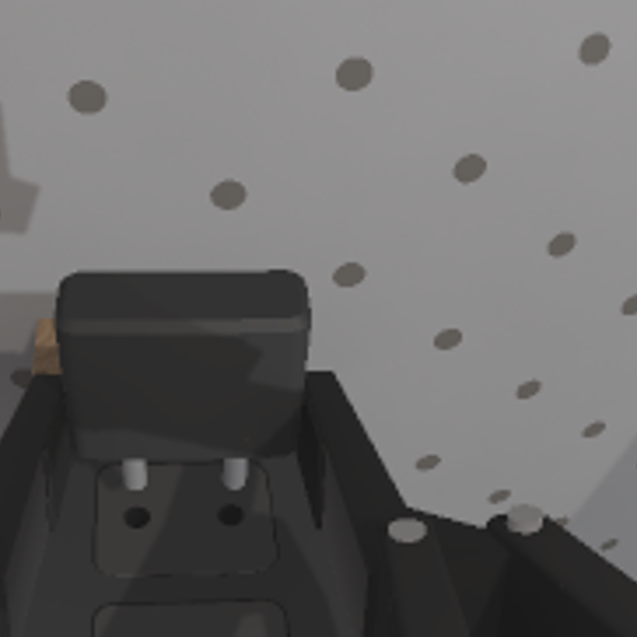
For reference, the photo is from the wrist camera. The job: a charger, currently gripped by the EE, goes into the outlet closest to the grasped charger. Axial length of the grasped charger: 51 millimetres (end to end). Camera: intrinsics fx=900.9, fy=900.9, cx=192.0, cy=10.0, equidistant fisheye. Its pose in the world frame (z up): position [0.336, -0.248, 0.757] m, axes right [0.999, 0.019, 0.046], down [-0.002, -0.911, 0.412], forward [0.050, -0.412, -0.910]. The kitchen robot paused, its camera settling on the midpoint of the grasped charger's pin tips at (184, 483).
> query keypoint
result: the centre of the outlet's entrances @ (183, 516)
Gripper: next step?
It's lined up and straight, so slide it straight in.
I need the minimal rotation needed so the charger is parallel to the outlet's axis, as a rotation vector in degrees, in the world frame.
[0, 0, -1]
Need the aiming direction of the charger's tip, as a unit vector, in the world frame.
[0.02, -1.00, -0.01]
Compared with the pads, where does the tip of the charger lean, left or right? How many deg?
0°
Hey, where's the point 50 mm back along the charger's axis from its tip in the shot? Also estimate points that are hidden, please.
(182, 300)
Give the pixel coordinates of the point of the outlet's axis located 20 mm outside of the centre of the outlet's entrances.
(185, 459)
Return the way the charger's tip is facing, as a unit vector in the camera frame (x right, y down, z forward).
[0.00, 0.91, 0.42]
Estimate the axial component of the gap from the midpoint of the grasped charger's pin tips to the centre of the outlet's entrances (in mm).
12.2 mm
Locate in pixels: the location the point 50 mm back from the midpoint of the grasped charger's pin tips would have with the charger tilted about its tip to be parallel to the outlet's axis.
(189, 299)
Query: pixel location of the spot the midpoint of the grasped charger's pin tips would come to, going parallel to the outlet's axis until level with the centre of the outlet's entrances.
(184, 516)
